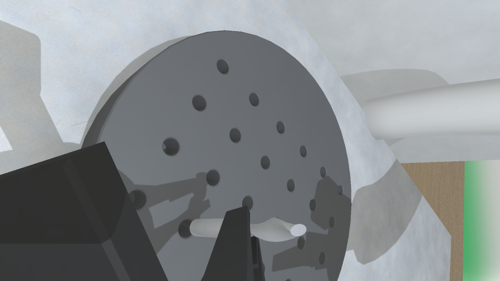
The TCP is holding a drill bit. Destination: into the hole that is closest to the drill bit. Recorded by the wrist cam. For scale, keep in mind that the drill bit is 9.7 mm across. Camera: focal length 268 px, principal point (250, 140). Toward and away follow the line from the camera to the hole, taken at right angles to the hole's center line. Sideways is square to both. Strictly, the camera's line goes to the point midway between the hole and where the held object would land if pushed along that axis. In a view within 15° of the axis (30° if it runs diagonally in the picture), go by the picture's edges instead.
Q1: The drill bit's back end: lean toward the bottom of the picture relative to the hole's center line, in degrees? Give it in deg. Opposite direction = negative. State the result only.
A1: -6
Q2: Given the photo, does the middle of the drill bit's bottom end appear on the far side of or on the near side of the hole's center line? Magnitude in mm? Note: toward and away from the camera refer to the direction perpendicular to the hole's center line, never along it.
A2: 1.7 mm to the far side
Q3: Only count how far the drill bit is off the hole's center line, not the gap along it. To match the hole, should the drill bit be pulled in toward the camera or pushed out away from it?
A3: Pulled in
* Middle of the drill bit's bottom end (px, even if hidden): (196, 227)
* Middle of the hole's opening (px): (187, 228)
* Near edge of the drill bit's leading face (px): (190, 225)
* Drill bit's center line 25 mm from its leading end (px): (220, 228)
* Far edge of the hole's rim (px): (194, 230)
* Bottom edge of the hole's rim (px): (184, 237)
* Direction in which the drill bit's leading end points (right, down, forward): [-0.65, 0.22, 0.72]
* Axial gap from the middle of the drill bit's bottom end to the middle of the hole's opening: 6.6 mm
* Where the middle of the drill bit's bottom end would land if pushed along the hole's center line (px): (190, 226)
